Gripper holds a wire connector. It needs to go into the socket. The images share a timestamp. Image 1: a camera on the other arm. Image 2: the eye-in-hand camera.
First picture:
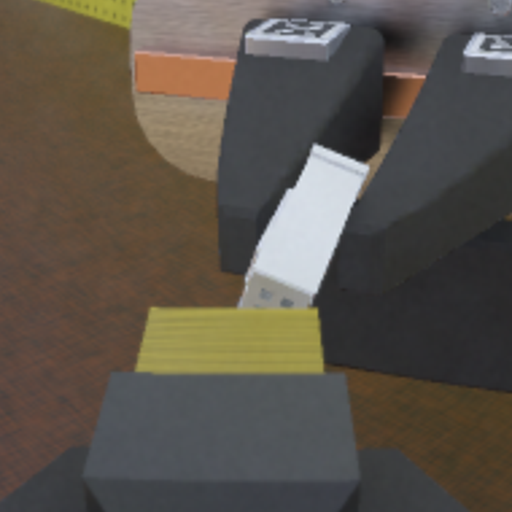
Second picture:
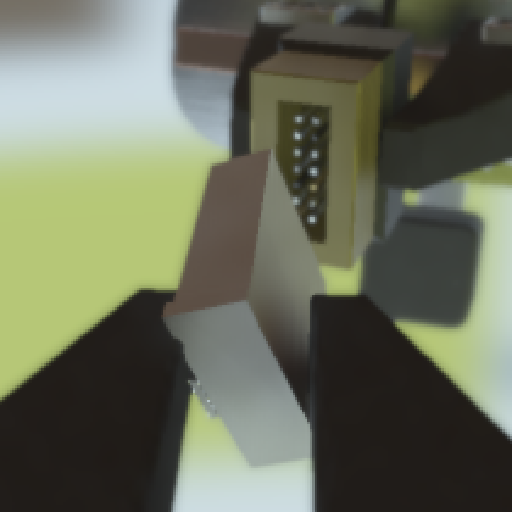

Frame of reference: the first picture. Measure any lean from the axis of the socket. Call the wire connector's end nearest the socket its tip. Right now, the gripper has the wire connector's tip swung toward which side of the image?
Left
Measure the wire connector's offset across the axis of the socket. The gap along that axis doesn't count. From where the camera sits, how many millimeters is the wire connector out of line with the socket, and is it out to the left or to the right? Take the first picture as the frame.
2.0 mm, to the right
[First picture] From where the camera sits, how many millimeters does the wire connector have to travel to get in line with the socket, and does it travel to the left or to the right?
2.0 mm, to the left
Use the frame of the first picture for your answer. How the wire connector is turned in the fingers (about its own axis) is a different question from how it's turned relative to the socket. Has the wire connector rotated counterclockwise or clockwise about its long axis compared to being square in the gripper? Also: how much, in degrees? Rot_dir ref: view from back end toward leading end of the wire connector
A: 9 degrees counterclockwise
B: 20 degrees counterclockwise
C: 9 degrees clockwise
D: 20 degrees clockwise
B
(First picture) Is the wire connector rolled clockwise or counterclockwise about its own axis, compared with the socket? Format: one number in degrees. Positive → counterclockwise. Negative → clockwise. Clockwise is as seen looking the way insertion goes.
18
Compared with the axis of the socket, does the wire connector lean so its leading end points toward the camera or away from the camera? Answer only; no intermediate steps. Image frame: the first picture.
away
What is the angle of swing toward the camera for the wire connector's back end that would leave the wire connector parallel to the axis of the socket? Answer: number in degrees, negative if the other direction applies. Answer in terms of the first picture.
-11
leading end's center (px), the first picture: (258, 344)
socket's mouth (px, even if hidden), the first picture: (236, 431)
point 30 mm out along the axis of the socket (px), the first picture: (243, 296)
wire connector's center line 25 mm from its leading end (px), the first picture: (311, 231)
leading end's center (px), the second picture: (270, 224)
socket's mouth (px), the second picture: (301, 173)
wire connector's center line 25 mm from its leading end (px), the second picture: (251, 367)
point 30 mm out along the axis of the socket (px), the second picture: (212, 264)
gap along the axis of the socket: 17.5 mm
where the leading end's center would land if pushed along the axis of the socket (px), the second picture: (315, 176)
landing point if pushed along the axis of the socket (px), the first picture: (256, 431)
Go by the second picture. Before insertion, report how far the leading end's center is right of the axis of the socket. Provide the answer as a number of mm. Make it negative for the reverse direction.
2.0
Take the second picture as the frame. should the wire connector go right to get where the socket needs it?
no
